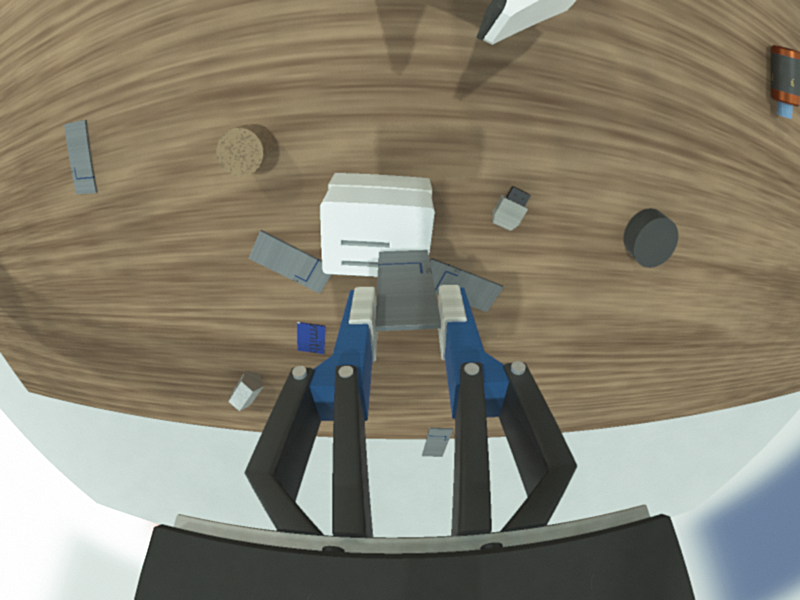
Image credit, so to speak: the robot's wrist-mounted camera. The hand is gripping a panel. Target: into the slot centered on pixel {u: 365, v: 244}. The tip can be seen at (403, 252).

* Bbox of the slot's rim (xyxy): [340, 240, 390, 248]
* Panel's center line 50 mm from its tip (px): (407, 310)
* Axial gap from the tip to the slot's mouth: 5 mm
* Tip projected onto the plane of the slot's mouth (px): (403, 247)
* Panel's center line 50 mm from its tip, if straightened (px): (403, 310)
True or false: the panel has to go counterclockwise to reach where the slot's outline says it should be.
False.
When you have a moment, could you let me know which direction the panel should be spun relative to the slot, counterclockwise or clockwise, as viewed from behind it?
Clockwise
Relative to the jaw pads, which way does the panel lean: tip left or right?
Left
